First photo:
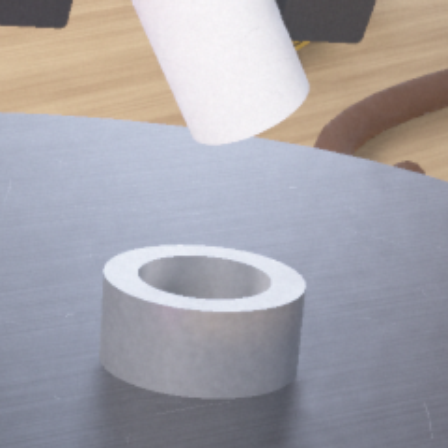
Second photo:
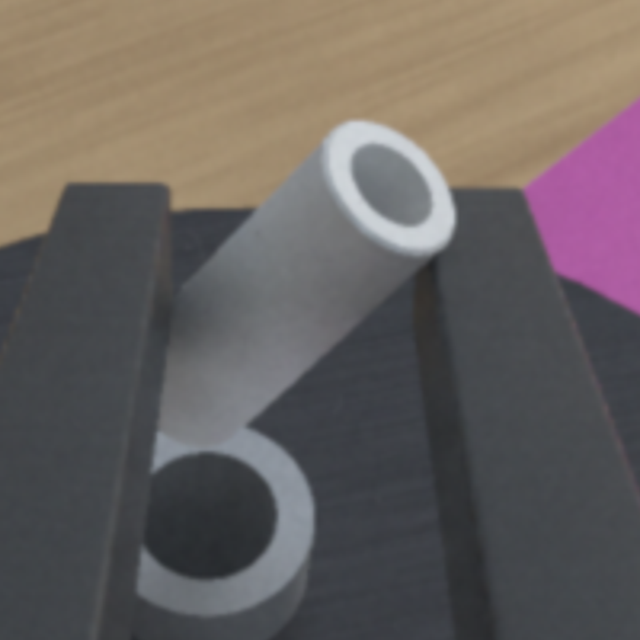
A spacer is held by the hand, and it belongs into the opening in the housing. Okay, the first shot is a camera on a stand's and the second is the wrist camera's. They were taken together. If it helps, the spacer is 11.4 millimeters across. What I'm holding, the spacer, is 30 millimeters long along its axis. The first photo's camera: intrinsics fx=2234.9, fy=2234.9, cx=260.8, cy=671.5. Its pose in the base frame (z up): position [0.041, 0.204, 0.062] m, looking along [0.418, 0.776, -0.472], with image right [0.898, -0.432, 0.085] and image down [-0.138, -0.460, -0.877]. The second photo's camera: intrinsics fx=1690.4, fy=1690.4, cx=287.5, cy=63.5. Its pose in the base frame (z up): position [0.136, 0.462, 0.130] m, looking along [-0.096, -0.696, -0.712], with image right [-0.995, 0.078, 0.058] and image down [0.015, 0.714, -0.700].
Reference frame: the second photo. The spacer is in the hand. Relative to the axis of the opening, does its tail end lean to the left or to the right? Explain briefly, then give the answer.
Lower end at [186, 383]
20 mm back along its center line: [317, 256]
If it were straight, that would be at [191, 230]
The difference has a component of 128.4 px to the right
At about 13.46 px/mm, that's 128.4 / 13.46 = 9.5 mm
Its tail end leans asin(9.5 / 20) = 28° that way, so its lower end points to the left
Final answer: Right
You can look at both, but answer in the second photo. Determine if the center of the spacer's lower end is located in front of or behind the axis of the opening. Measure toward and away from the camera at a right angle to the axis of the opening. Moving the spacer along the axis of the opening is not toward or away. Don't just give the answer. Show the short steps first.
The second photo: lower end at [186, 383], opening at [206, 514]
The first photo: lower end at [249, 109], opening at [204, 277]
Let g be the gap along the axis, d the offset away from the second photo's camera, and s the offset to the right in the second photo
s ≈ -2.1 mm
In the second photo it looks 10.3 mm out along the axis: 0.49 g + 0.87 d + 0.01 s = 10.3
In the first photo it looks 15.1 mm out along the axis: 0.95 g - 0.29 d - 0.12 s = 15.1
Solving: g = 16.4 mm, d = 2.6 mm
Final answer: Behind
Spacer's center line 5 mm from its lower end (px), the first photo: [228, 59]
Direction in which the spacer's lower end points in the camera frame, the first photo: [0.37, 0.72, 0.58]
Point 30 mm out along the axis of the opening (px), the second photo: [216, 311]
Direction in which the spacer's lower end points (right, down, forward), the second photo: [-0.53, 0.59, 0.61]
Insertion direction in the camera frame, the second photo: [-0.06, 0.70, 0.71]
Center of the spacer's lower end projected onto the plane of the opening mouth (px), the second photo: [183, 488]
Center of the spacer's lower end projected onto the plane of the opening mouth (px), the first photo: [235, 284]
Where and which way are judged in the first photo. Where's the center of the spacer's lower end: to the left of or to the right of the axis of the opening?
Right
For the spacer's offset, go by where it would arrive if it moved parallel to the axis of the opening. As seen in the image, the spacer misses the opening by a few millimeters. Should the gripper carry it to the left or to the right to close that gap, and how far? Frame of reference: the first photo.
To the left, 2.9 mm
